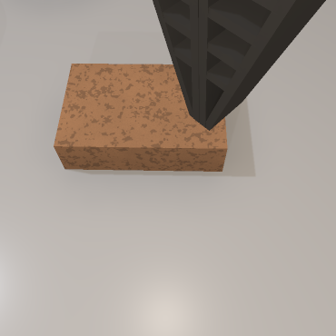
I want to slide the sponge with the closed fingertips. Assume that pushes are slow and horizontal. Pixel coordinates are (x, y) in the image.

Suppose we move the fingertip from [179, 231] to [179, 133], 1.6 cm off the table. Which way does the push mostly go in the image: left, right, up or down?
up

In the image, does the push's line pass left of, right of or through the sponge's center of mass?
Right of it

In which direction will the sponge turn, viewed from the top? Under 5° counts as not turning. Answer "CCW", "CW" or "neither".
CCW
